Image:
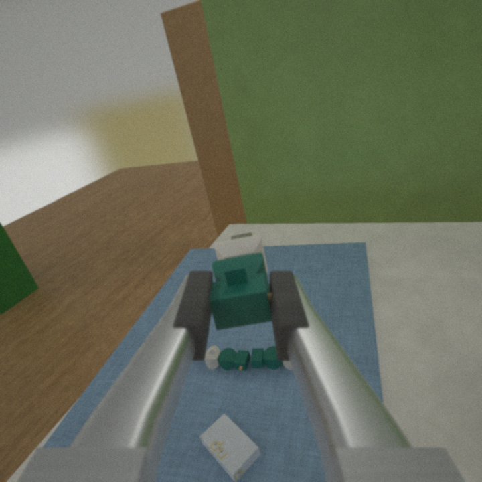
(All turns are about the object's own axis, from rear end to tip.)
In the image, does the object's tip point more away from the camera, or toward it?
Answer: Away

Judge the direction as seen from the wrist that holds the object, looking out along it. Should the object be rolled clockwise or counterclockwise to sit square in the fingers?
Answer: Clockwise

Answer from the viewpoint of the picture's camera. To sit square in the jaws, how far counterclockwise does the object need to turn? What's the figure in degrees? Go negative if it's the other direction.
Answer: -11
